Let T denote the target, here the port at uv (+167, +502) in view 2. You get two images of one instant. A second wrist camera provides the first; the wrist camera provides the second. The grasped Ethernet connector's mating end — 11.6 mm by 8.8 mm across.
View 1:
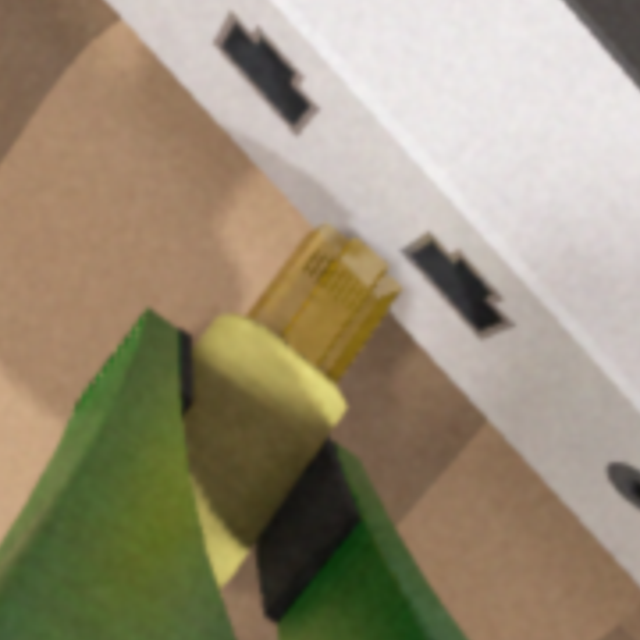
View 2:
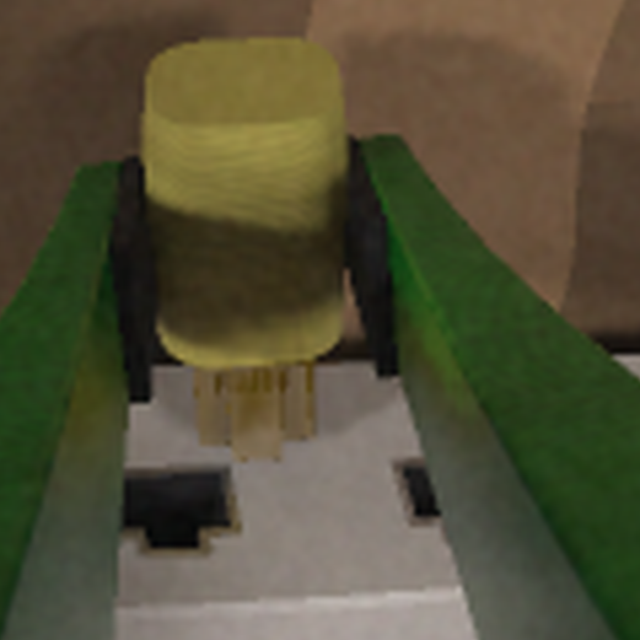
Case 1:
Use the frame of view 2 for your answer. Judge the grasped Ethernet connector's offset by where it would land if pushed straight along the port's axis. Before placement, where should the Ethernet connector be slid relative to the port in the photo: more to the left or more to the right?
It should be slid more to the left.

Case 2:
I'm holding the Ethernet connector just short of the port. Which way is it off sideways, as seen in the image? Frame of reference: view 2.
Right.

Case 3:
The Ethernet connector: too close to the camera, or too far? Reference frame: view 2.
Too far

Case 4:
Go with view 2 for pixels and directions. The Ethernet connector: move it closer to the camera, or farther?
Closer

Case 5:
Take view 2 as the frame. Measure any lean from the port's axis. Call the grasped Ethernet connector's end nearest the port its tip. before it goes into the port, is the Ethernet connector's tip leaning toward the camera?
no

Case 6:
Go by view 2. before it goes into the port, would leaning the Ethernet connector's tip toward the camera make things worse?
no

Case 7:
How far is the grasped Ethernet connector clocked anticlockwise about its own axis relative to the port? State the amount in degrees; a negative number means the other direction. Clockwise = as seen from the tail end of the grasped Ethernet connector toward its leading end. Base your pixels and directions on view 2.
-5
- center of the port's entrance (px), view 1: x=456, y=287
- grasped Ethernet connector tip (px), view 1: x=355, y=259
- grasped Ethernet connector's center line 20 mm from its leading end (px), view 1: x=256, y=396
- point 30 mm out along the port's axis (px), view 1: x=269, y=475
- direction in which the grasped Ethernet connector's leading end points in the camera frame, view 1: [0.55, -0.78, 0.30]
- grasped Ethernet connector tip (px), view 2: x=253, y=419
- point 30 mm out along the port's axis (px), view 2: x=204, y=290
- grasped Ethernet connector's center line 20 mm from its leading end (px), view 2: x=249, y=283
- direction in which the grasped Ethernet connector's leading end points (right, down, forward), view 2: [-0.03, 0.77, 0.64]
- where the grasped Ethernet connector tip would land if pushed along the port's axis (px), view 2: x=249, y=439
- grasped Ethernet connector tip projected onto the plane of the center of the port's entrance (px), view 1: x=374, y=241

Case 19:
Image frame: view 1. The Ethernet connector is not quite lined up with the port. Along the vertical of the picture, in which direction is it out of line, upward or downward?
Upward

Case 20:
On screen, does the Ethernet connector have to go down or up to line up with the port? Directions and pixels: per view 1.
Down
